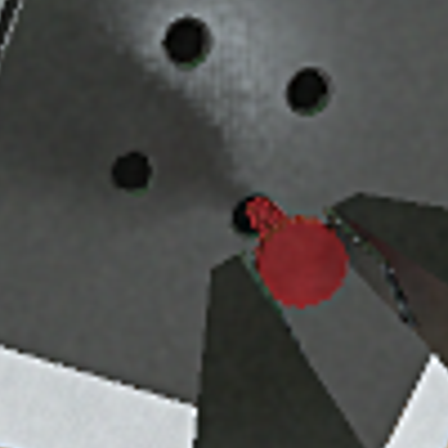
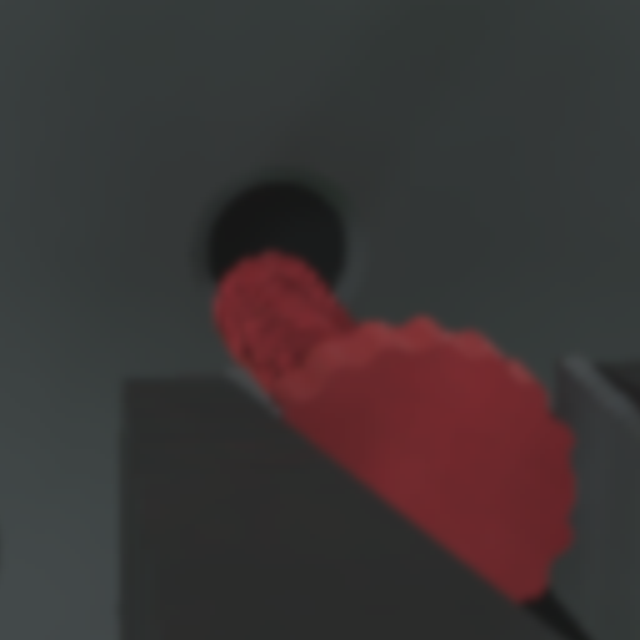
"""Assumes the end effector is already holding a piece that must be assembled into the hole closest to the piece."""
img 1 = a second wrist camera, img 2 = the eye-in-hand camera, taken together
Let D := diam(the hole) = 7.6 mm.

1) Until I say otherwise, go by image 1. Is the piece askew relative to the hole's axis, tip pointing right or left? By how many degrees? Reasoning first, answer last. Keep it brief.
Tip at x=260, y=211
30 mm back along its center line: x=296, y=257
If it were straight, that would be at x=322, y=259
The difference has a component of 25.2 px left
At about 5.94 px/mm, that's 25.2 / 5.94 = 4.2 mm
Its tail end leans asin(4.2 / 30) = 8° that way, so its tip points right
So: Right, 8°
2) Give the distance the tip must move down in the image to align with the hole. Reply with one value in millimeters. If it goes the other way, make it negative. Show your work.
Tip at x=260, y=211, hole at x=253, y=216
Gap along the axis ≈ 4.6 mm
Pushed straight in, it lands at x=252, y=205
Its miss has a component of 11.7 px up in the image
Scale that way ≈ 5.03 px/mm
Offset = 11.7 / 5.03 = 2.3 mm
So: 2.3
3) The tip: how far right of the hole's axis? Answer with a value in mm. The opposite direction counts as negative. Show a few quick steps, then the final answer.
Tip at x=260, y=211, hole at x=253, y=216
Gap along the axis ≈ 4.6 mm
Pushed straight in, it lands at x=252, y=205
Its miss has a component of 1.4 px left
Scale that way ≈ 5.01 px/mm
Offset = 1.4 / 5.01 = 0.3 mm
So: -0.3
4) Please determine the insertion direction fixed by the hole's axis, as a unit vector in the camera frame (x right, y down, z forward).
[-0.14, -0.31, 0.94]
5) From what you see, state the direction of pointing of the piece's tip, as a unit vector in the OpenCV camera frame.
[0.00, -0.30, 0.95]
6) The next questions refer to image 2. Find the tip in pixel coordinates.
x=268, y=307
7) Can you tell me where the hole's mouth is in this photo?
x=278, y=253
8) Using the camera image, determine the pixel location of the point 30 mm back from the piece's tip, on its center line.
x=395, y=470
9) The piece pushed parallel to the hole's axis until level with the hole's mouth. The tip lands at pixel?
x=261, y=293
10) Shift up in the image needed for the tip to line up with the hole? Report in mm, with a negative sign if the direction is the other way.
2.2
